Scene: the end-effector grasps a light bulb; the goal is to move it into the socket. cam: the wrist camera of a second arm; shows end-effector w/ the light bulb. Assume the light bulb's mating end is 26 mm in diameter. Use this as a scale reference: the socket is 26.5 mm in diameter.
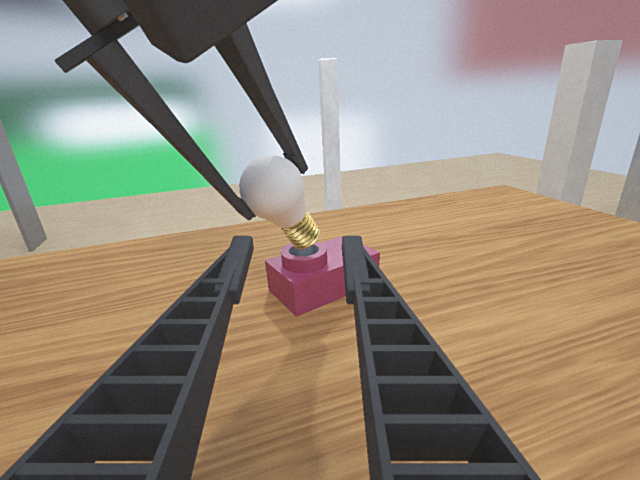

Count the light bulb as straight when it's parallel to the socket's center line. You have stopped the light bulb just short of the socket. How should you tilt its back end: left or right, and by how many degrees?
Right, 24.2°
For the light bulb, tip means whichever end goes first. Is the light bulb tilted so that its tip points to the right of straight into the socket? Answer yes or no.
yes
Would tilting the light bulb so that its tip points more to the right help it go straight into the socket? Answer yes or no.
no
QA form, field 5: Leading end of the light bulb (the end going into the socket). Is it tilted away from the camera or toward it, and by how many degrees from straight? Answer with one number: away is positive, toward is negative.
17.9°
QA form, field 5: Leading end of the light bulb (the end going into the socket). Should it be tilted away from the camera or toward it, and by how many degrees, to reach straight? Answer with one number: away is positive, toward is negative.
-17.9°
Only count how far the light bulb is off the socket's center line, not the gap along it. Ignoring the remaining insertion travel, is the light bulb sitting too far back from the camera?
No.
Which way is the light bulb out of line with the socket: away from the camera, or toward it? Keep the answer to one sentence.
It is out of line toward the camera.
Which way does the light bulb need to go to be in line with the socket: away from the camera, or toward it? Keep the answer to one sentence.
It needs to go away from the camera.
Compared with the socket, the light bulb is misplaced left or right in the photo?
Right
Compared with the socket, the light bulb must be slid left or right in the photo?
Left
